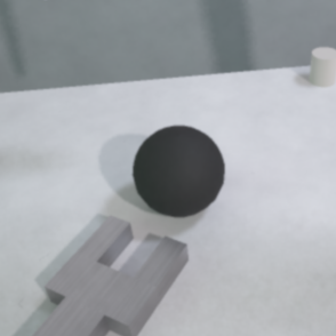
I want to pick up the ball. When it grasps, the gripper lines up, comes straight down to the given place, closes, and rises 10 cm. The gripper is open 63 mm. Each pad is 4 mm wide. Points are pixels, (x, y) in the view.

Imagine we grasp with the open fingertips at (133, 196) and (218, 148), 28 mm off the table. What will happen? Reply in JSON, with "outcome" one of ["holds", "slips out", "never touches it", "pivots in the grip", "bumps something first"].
{"outcome": "holds"}
